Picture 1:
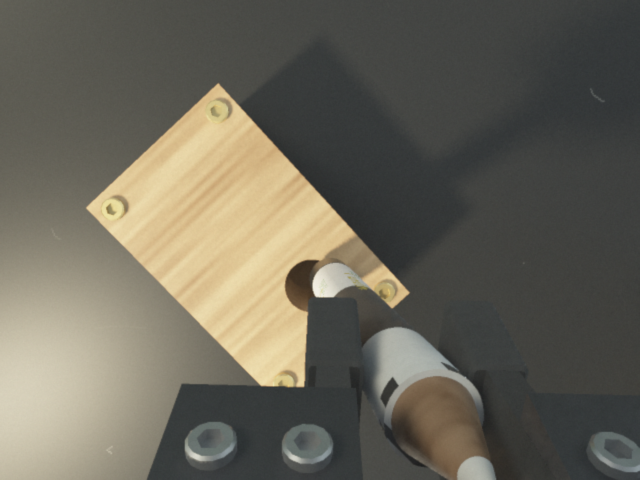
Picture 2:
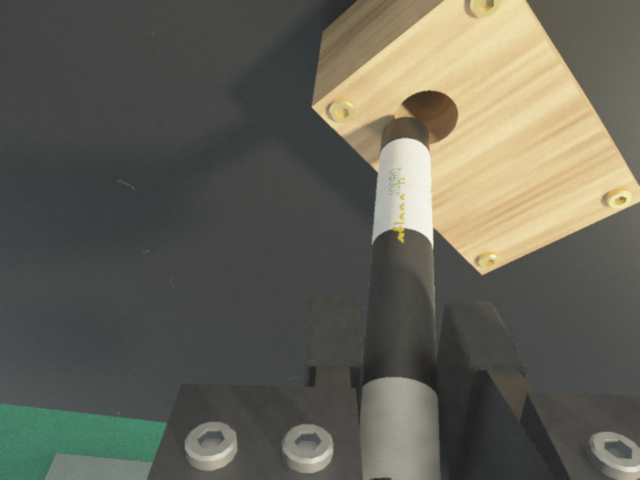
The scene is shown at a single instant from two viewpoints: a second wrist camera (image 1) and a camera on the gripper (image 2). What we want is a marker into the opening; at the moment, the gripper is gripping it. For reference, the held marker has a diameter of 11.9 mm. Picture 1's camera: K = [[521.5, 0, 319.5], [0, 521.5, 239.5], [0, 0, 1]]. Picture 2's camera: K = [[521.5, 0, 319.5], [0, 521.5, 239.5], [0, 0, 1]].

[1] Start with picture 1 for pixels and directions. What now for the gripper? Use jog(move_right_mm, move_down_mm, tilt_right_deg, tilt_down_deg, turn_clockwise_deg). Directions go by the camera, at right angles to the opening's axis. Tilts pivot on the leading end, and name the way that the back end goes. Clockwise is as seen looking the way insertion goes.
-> jog(-5.1, 2.9, -4, 0, 0)
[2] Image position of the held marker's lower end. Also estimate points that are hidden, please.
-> (329, 277)
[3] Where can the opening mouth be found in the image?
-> (311, 285)
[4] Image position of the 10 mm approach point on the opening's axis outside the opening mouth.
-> (312, 292)
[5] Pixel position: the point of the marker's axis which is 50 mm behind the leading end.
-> (364, 325)
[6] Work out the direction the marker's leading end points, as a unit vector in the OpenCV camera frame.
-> [-0.11, -0.11, 0.99]
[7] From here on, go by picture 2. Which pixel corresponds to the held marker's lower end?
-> (405, 135)
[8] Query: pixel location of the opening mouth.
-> (426, 118)
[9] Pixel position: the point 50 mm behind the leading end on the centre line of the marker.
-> (401, 285)
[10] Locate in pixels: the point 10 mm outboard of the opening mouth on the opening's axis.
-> (429, 141)
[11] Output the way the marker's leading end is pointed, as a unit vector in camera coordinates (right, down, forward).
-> [0.13, -0.69, 0.71]
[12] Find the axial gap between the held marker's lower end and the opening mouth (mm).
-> 3.3 mm
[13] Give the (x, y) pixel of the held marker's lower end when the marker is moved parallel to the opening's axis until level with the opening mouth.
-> (404, 128)
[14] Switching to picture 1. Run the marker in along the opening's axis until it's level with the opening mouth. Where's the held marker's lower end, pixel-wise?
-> (329, 275)
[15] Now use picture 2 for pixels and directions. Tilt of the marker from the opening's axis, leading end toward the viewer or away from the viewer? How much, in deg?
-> away, 1°
